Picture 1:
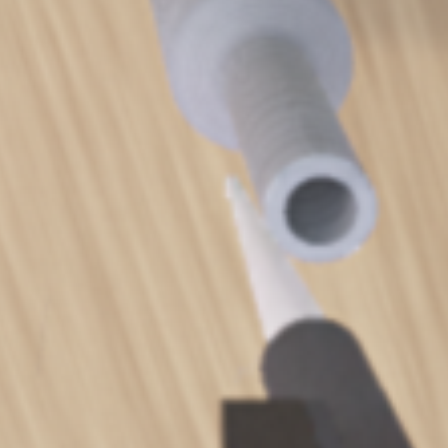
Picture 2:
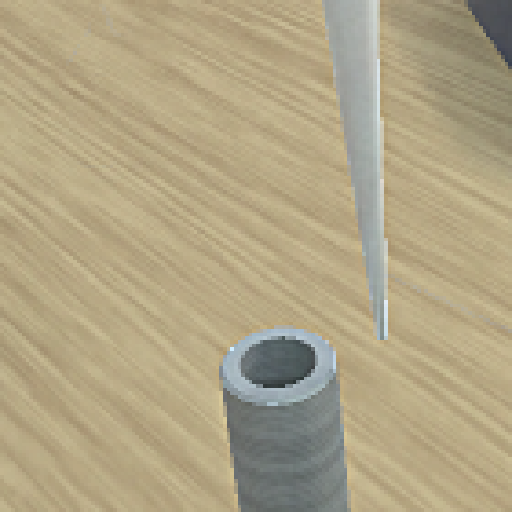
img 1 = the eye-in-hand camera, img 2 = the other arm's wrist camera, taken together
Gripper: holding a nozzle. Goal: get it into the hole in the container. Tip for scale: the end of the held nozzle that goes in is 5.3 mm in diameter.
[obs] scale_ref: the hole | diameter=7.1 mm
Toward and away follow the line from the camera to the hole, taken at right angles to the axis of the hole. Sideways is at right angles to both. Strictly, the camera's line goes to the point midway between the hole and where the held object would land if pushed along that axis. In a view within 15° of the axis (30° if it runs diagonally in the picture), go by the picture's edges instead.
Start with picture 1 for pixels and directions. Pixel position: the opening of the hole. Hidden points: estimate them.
[321, 211]
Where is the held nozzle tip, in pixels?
[231, 180]
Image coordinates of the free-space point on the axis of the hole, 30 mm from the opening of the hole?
[371, 334]
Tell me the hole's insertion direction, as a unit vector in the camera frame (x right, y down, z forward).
[0.01, -0.24, 0.97]
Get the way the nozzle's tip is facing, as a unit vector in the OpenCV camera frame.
[-0.03, -0.22, 0.98]
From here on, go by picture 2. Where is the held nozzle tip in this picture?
[381, 336]
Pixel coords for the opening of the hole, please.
[278, 361]
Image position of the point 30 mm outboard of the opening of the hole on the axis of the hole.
[245, 73]
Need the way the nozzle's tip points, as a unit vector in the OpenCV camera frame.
[0.09, 0.85, 0.52]
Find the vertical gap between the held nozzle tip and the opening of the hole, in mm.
3
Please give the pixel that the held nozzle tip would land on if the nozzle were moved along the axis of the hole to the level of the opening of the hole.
[383, 358]
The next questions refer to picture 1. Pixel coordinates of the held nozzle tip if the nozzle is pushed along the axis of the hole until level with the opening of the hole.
[228, 171]
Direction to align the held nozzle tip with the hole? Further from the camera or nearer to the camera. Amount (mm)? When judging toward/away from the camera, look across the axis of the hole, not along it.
7 mm further
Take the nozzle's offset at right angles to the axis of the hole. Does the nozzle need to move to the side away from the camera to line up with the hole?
Yes
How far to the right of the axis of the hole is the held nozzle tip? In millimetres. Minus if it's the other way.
-7
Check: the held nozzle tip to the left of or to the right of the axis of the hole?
Left
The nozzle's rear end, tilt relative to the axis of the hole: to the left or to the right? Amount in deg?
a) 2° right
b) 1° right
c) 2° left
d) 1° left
a
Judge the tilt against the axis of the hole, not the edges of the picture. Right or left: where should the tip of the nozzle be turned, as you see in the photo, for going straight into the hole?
right
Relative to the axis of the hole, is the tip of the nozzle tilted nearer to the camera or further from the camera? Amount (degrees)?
1° further
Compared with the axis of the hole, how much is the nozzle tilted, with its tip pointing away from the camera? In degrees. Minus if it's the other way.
+1
